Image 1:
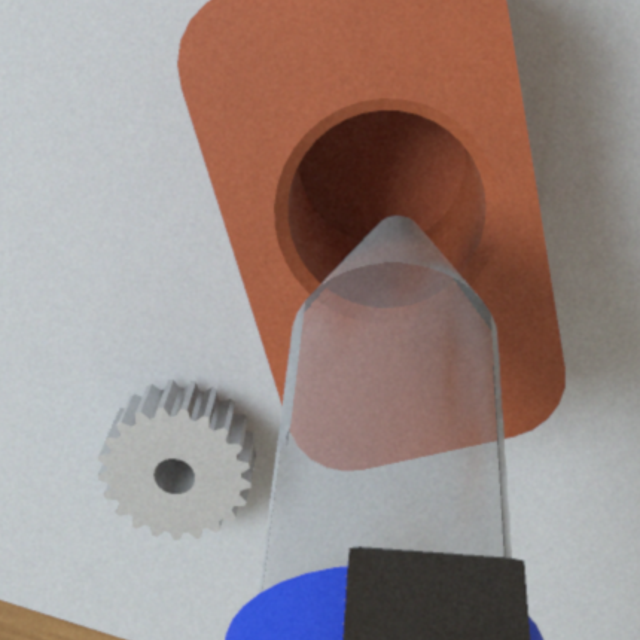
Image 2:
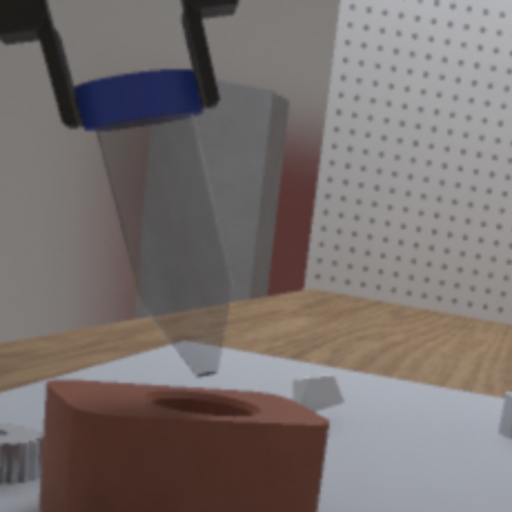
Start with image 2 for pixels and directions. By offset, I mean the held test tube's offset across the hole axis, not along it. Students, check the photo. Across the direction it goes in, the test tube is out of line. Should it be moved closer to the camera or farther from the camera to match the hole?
Farther

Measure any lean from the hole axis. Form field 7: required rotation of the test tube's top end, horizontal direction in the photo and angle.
Right, 19°

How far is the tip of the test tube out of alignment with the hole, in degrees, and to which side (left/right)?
19 degrees, right

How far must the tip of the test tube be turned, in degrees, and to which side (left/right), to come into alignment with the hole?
19 degrees, left
